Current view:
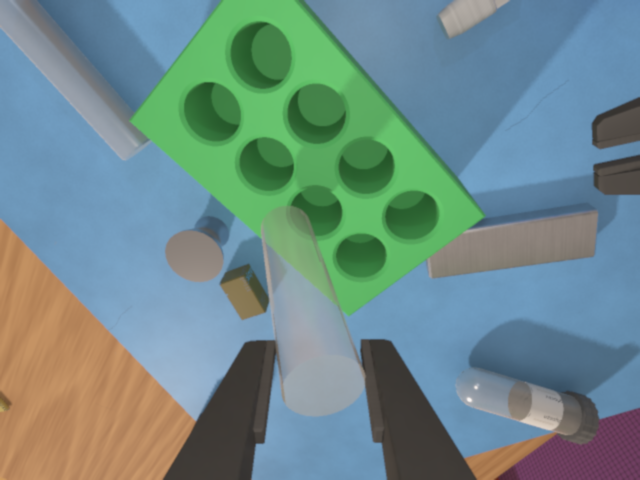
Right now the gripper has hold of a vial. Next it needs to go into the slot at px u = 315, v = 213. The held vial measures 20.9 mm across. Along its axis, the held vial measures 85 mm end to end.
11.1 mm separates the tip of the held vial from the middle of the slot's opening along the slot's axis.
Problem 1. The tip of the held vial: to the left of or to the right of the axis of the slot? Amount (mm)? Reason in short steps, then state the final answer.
Tip at (285, 227), slot at (315, 213)
Gap along the axis ≈ 11.1 mm
Pushed straight in, it lands at (289, 217)
Its miss has a component of 24.8 px to the left
Scale that way ≈ 2.27 px/mm
Offset = 24.8 / 2.27 = 10.9 mm
=> 10.9 mm left
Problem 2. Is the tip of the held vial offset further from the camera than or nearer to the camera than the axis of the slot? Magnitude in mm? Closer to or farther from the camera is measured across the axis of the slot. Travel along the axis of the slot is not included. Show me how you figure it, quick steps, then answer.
Tip at (285, 227), slot at (315, 213)
Gap along the axis ≈ 11.1 mm
Pushed straight in, it lands at (289, 217)
Its miss has a component of 10.1 px further from the camera
Scale that way ≈ 2.07 px/mm
Offset = 10.1 / 2.07 = 4.9 mm
=> 4.9 mm further
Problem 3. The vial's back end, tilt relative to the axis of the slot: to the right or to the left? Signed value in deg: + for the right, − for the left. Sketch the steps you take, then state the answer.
Tip at (285, 227)
50 mm back along its center line: (303, 299)
If it were straight, that would be at (262, 294)
The difference has a component of 40.4 px to the right
At about 3.19 px/mm, that's 40.4 / 3.19 = 12.7 mm
Its back end leans asin(12.7 / 50) = 15° that way, so its tip points to the left
=> 15
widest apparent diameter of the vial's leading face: 45 px
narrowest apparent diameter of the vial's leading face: 39 px
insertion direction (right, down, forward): [0.07, -0.45, 0.89]
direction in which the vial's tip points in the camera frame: [-0.18, -0.48, 0.86]
